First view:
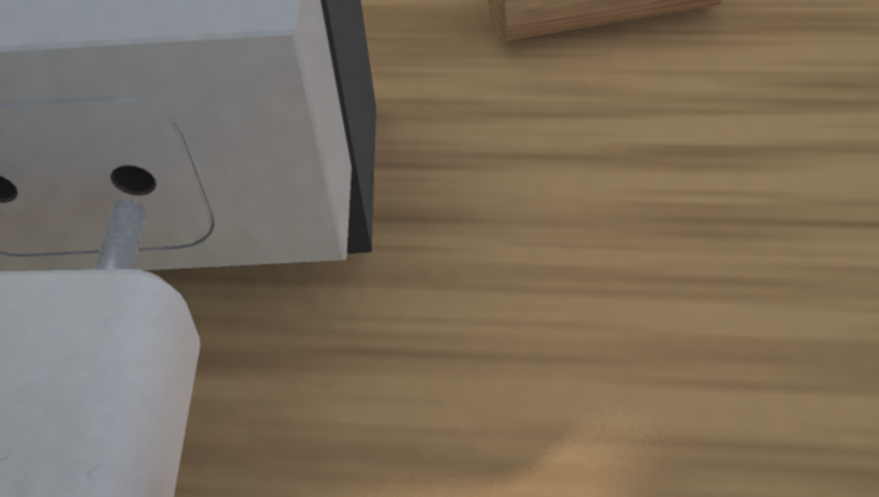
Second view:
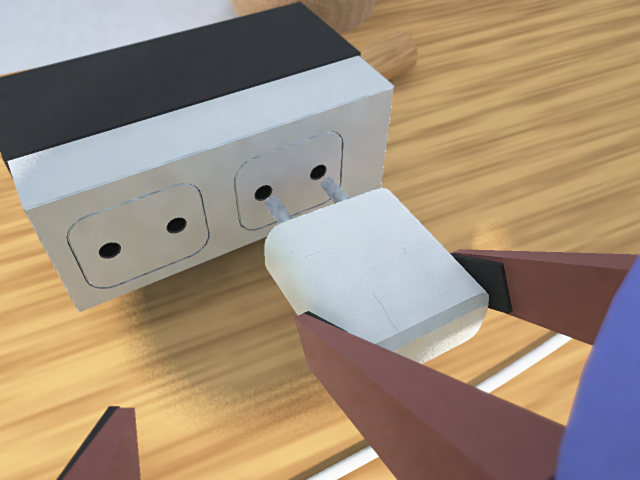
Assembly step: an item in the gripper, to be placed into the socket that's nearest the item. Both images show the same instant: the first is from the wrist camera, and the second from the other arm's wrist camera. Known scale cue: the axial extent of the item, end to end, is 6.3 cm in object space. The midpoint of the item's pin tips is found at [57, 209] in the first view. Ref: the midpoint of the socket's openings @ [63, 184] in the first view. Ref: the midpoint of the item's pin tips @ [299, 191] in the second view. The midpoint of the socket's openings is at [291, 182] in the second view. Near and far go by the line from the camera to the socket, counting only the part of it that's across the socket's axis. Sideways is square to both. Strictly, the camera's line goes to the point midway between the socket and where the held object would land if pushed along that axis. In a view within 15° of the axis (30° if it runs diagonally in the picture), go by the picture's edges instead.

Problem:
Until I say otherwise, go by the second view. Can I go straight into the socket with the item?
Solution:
No. Twist the item 3° counterclockwise, as seen from its tail end. Then slide it straight in.
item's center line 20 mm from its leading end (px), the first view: [15, 336]
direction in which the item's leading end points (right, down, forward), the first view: [-0.02, -0.77, 0.63]
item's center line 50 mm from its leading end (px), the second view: [394, 310]
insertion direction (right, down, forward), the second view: [-0.50, -0.65, 0.57]
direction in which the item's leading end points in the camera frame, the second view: [-0.50, -0.65, 0.57]
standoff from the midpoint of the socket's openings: 4.4 mm
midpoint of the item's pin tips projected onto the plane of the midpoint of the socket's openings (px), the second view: [292, 182]
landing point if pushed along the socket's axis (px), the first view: [65, 184]
